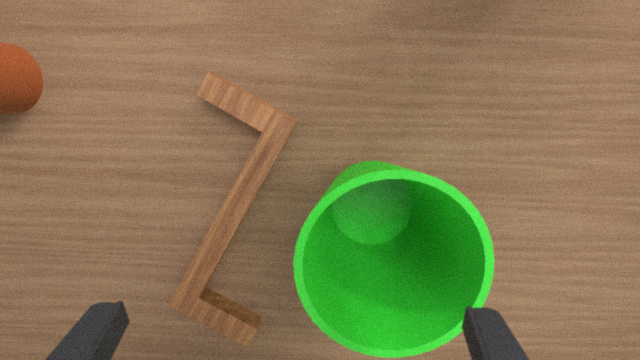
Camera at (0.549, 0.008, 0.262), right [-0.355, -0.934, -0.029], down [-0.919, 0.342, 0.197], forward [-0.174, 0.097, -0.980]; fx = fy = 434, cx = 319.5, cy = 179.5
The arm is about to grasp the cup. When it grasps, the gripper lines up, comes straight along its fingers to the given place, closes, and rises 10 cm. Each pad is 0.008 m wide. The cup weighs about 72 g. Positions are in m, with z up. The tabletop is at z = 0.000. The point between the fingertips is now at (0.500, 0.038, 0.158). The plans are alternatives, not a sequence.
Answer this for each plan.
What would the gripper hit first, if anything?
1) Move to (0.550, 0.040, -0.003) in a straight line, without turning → The cup
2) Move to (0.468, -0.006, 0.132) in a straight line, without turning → Nothing
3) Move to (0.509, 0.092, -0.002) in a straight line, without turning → The cup
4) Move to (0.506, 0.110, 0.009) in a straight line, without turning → The cup
